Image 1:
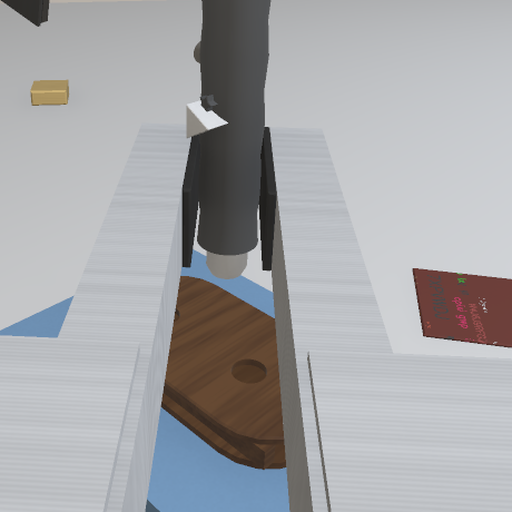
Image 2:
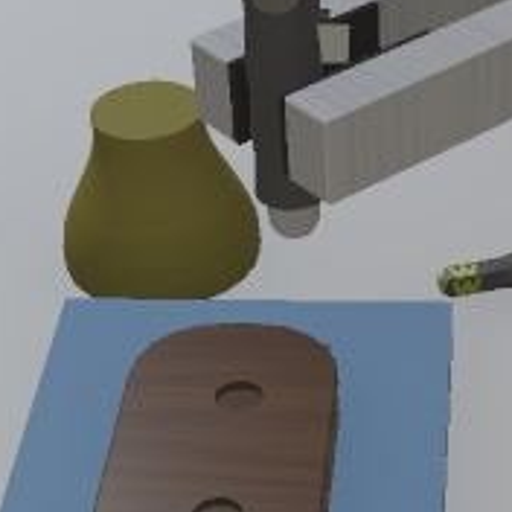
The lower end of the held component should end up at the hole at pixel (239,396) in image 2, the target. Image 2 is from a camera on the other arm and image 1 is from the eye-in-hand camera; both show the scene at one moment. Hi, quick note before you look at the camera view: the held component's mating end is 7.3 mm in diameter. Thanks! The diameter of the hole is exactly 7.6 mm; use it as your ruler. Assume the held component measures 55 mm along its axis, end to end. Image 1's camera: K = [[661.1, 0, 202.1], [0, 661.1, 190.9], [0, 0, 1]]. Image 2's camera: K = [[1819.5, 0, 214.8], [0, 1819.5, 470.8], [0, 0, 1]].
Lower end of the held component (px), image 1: (226, 270)
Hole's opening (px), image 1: (249, 370)
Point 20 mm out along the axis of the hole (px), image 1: (253, 291)
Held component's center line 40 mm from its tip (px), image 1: (234, 46)
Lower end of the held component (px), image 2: (294, 227)
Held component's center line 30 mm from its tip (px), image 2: (283, 35)
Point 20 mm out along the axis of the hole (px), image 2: (229, 290)
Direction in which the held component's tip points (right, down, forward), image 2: [0.08, 0.75, 0.66]
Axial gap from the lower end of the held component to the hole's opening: 29.9 mm
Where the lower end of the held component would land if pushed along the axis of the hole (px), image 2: (304, 390)
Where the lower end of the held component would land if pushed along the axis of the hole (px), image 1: (221, 398)
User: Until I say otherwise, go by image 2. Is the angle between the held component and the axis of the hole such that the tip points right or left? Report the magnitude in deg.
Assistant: 0°
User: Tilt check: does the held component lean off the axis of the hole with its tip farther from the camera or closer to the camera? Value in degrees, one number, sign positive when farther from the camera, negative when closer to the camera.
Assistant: 0
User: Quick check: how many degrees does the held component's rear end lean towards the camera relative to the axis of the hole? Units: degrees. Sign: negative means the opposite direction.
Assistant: 0
